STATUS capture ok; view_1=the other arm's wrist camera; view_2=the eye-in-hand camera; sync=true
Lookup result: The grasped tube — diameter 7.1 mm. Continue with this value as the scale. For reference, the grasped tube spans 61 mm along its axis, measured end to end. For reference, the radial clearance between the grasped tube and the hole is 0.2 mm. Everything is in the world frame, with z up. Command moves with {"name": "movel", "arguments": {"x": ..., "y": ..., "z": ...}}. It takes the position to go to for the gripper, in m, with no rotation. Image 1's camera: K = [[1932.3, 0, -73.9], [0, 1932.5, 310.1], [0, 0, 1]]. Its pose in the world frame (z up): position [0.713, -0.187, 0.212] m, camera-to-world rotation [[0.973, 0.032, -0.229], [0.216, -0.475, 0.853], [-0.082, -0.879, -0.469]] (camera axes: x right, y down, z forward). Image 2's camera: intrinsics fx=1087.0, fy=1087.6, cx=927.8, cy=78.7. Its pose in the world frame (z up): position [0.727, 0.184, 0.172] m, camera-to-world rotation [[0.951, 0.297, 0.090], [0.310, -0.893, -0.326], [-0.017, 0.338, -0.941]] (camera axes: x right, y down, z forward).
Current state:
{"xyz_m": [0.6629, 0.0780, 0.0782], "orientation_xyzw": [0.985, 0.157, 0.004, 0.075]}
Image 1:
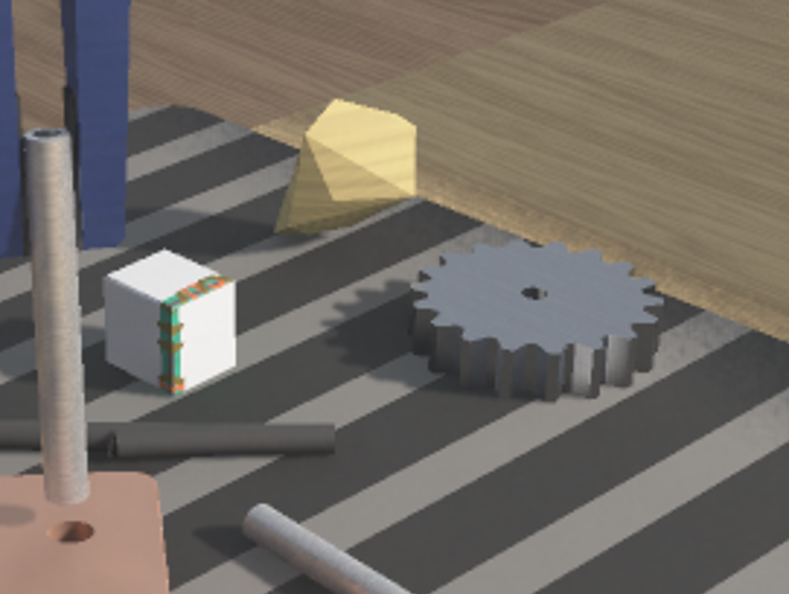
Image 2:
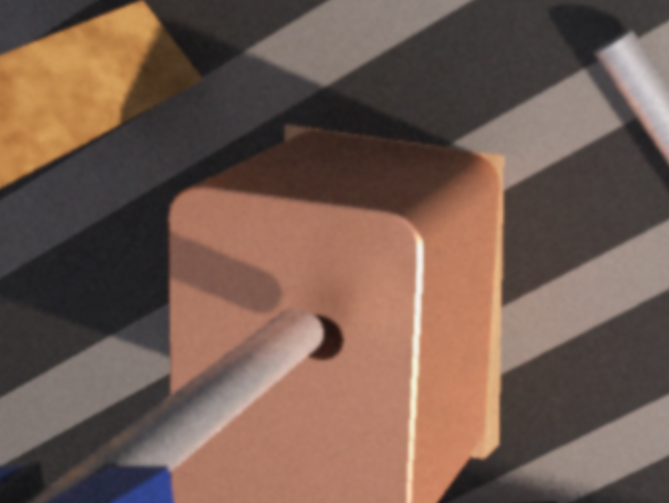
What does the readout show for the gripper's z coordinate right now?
0.0782 m

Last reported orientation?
[0.985, 0.157, 0.004, 0.075]
